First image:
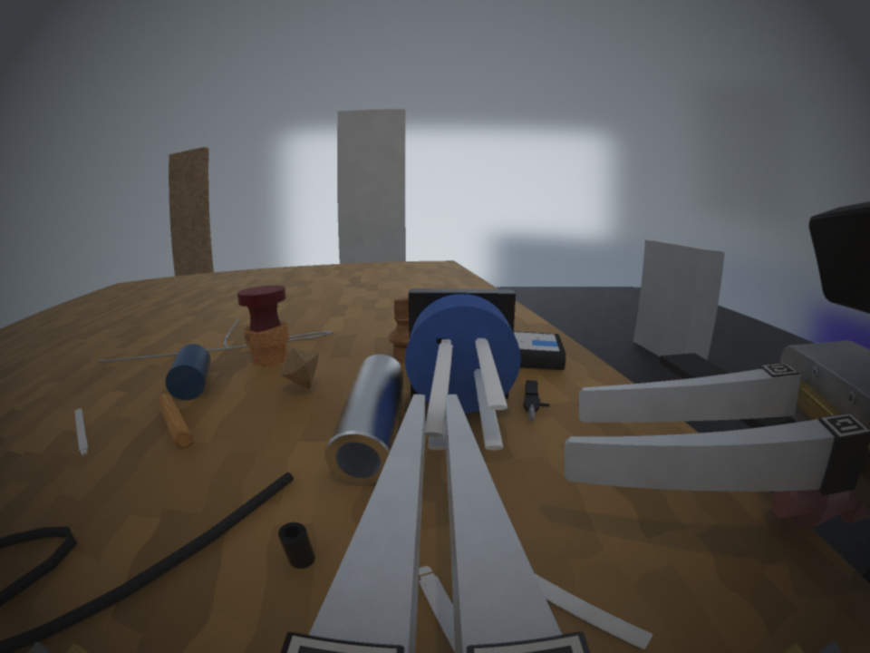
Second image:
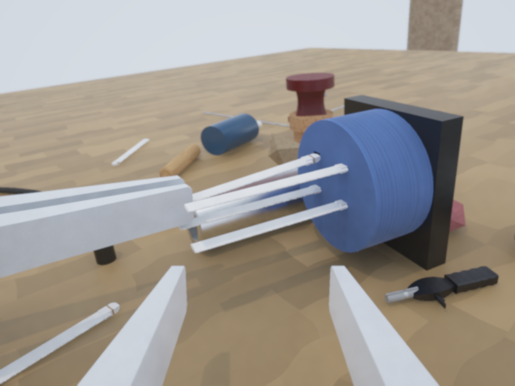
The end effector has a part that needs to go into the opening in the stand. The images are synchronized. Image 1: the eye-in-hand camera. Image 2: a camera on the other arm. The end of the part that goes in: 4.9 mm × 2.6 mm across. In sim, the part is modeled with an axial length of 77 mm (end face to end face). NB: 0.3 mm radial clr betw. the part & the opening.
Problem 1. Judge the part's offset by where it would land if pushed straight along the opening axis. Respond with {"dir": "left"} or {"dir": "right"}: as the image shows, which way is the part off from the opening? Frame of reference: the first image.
{"dir": "right"}
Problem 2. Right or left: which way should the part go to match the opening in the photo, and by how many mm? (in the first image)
Left, 2.9 mm
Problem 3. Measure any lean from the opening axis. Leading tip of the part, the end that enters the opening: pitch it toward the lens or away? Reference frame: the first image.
Away
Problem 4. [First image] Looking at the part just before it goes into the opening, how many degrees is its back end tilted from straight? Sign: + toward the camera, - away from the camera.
-6°
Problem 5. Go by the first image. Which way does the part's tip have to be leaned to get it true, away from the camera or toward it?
Away
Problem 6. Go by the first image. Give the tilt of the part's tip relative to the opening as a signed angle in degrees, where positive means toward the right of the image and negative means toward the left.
+3°
